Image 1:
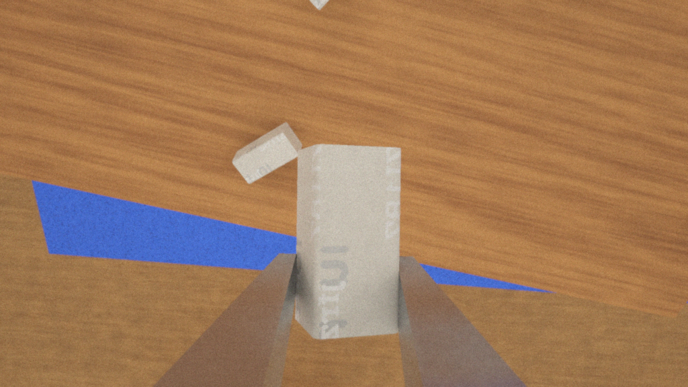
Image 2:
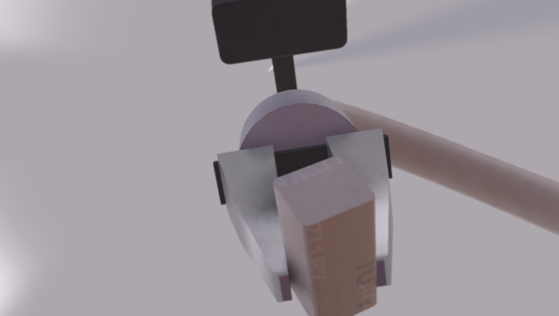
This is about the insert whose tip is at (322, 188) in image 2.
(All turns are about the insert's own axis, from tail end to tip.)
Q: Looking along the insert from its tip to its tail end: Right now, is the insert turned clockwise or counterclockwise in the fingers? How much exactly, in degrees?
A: counterclockwise, 19 deg
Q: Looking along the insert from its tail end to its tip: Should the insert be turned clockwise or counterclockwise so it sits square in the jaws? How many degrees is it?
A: counterclockwise, 19 deg
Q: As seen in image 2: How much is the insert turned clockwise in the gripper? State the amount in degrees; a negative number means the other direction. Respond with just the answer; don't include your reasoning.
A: -19
